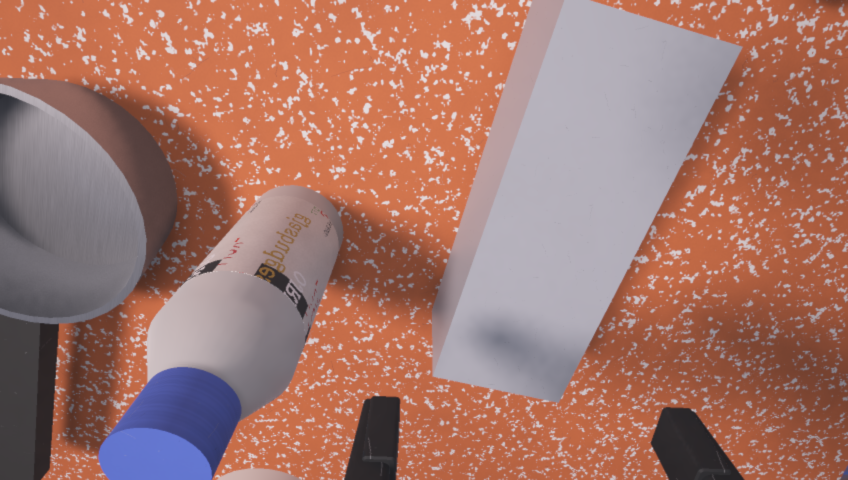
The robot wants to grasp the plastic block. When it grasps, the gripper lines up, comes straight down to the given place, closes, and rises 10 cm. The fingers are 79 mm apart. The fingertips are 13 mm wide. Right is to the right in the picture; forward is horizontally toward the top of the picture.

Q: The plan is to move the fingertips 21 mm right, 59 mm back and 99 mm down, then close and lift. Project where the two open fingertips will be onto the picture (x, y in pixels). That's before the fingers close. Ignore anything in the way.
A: (450, 356) and (594, 361)

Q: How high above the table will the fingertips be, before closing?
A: 20 mm

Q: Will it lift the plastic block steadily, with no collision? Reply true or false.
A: false

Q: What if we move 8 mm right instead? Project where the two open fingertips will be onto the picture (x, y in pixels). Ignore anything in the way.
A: (426, 415) and (682, 425)
